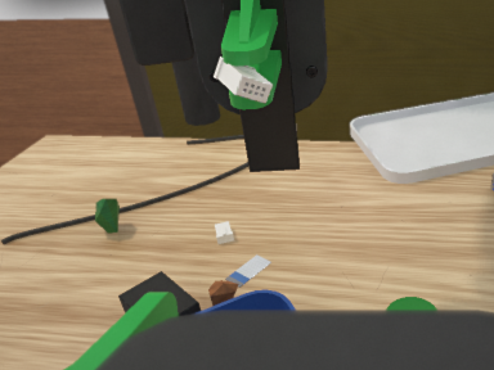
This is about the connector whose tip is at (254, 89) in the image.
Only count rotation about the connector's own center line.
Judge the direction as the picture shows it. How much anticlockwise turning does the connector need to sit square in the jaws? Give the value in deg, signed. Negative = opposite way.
30
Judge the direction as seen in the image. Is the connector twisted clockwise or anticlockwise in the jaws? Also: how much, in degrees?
30° clockwise
